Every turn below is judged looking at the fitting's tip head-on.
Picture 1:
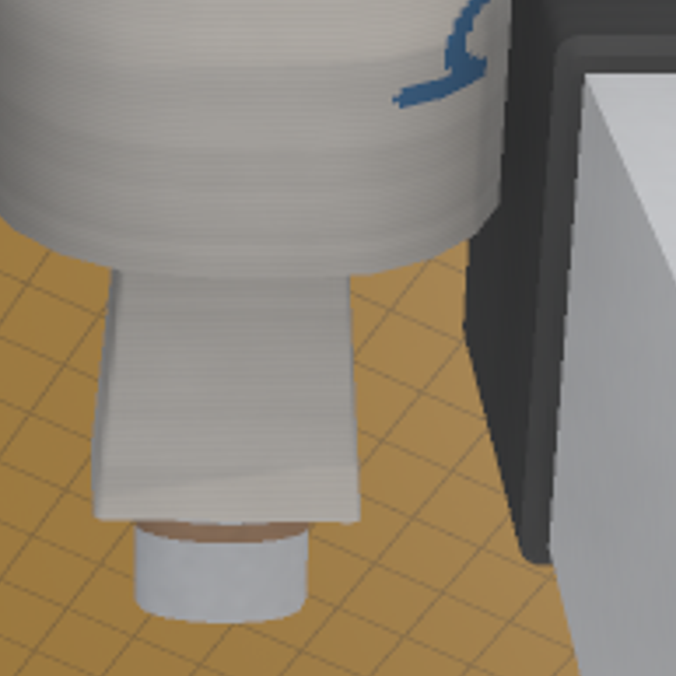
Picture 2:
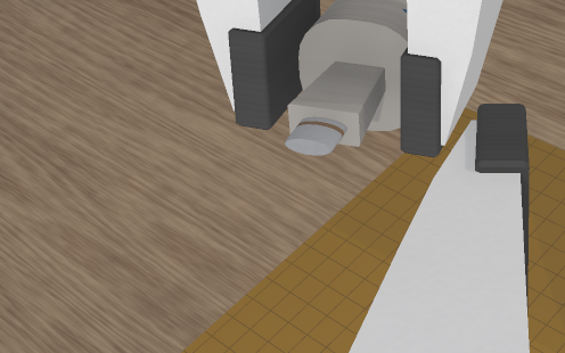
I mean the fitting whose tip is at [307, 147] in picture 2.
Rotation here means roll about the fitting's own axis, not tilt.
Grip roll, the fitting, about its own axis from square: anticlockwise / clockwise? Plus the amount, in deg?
Anticlockwise, 1 degree

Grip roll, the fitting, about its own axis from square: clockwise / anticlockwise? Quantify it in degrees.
Anticlockwise, 1 degree
